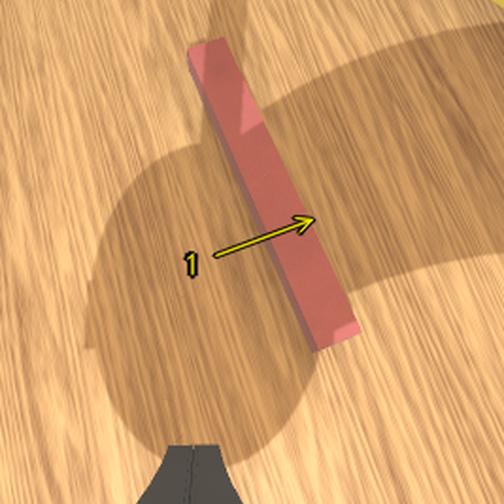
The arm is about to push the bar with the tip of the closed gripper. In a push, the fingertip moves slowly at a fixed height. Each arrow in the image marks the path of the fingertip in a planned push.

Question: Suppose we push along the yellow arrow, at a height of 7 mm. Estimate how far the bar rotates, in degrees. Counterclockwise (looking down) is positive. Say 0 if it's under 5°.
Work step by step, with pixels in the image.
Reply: The push goes from [215, 255] to [311, 219].
In the image, it goes mostly right.
The center of mass is at [265, 186].
The push's line passes below the center of mass.
Pushing right, below the center of mass, turns it counterclockwise.
Answer: 22
